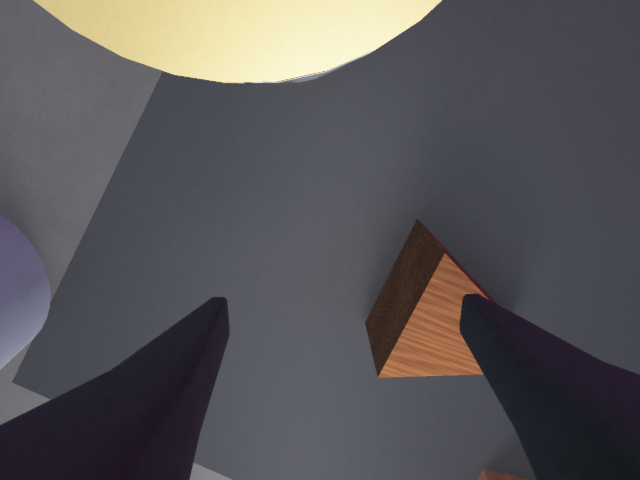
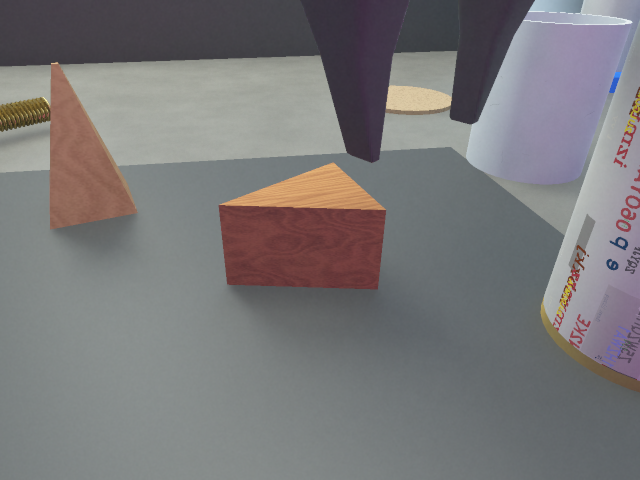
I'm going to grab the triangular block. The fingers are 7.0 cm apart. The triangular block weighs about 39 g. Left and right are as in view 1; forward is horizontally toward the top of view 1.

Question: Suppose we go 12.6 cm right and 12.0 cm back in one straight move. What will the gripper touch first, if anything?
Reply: Nothing
